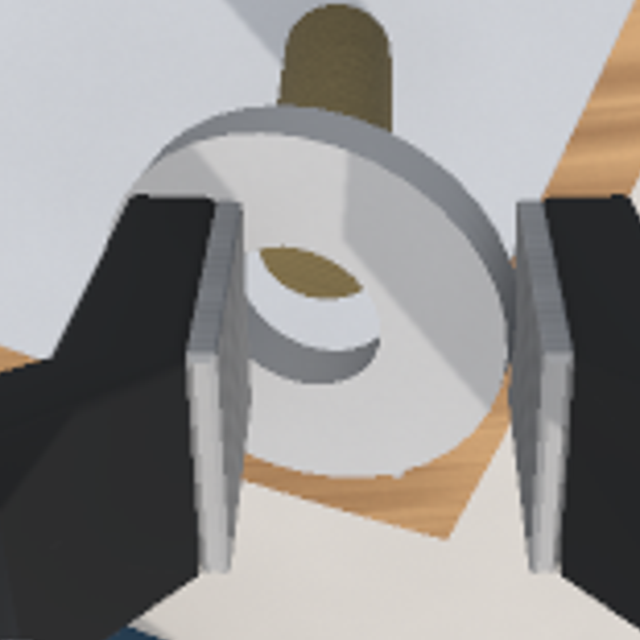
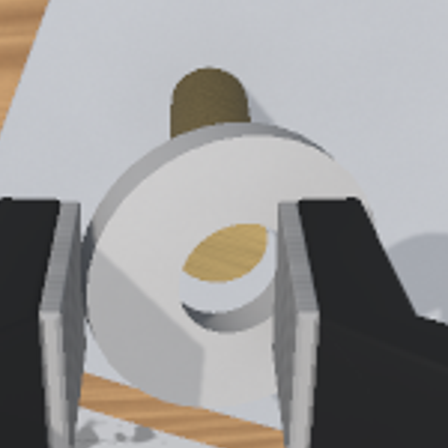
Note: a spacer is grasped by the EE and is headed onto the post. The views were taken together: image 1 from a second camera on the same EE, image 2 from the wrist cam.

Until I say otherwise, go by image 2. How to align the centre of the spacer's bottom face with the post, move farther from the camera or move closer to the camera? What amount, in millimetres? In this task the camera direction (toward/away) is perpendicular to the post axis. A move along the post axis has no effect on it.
0.7 mm farther
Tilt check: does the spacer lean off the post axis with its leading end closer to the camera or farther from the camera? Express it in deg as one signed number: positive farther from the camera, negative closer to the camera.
3
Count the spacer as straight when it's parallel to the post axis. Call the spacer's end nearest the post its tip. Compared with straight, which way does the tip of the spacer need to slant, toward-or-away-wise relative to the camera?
Toward the camera
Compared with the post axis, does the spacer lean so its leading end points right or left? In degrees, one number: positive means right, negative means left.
-17
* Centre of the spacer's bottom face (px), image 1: (317, 284)
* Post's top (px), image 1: (325, 241)
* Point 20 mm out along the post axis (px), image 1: (317, 371)
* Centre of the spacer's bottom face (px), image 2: (224, 260)
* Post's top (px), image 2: (218, 241)
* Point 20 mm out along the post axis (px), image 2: (224, 336)
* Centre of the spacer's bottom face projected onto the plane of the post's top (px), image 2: (222, 235)
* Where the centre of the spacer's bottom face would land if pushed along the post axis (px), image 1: (320, 249)
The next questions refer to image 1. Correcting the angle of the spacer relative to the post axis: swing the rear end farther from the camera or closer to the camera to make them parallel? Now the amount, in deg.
6° closer
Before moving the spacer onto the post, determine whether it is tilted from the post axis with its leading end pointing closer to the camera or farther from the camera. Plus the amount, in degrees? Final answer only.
6° closer
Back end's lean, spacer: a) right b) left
b
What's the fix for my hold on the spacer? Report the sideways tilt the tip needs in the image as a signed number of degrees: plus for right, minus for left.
-16°
